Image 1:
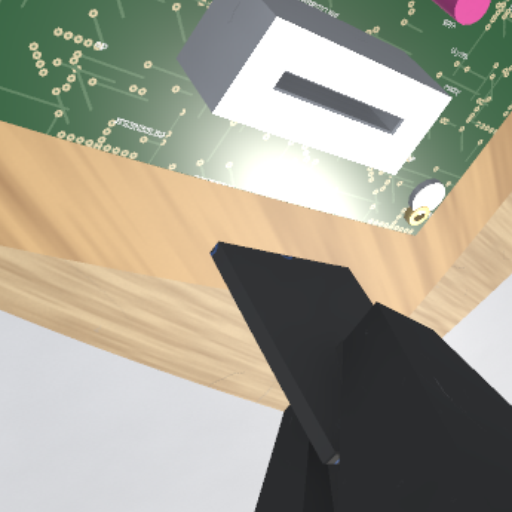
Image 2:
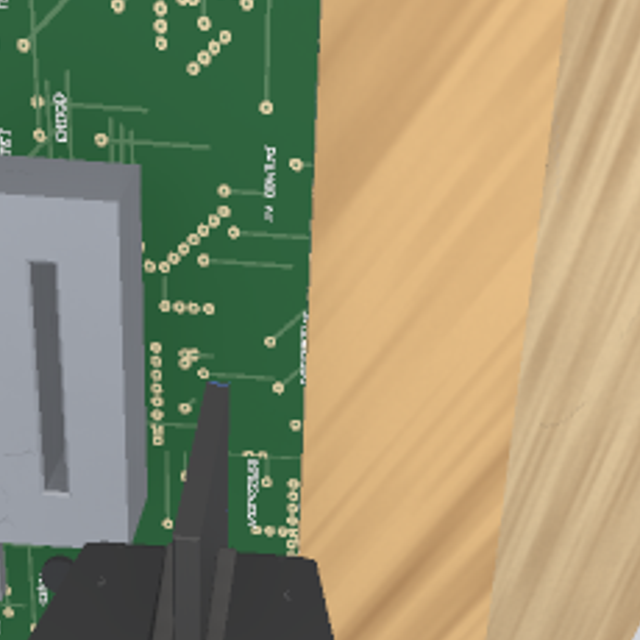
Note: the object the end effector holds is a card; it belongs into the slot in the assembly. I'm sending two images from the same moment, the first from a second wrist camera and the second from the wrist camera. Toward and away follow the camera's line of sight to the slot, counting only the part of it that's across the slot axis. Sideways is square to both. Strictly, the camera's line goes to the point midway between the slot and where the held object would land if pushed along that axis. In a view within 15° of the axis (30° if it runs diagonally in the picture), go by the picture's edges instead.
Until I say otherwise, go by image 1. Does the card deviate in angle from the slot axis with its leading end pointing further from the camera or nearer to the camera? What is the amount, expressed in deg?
nearer, 1 degree
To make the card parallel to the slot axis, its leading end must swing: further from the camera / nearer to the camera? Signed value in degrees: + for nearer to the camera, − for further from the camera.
-1
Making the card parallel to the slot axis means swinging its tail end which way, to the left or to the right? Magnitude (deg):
right, 1 degree
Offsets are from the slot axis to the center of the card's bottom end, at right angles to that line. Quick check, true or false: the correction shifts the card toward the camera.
True
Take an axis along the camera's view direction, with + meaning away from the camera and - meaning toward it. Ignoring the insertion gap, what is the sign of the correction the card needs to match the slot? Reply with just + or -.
-
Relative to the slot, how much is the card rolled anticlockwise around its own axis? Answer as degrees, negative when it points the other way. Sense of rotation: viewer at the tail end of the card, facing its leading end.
0
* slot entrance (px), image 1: [343, 105]
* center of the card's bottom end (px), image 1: [282, 260]
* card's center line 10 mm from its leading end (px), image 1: [316, 315]
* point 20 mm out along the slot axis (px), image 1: [420, 194]
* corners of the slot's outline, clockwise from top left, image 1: [285, 72], [402, 120], [393, 133], [275, 87]
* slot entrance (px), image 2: [48, 383]
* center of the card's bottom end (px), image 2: [217, 500]
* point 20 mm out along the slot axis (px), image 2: [4, 466]
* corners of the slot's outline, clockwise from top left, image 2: [29, 263], [54, 264], [67, 493], [44, 492]
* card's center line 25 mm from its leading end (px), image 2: [194, 629]
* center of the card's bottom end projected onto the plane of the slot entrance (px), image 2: [231, 445]
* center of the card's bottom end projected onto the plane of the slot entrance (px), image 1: [243, 198]
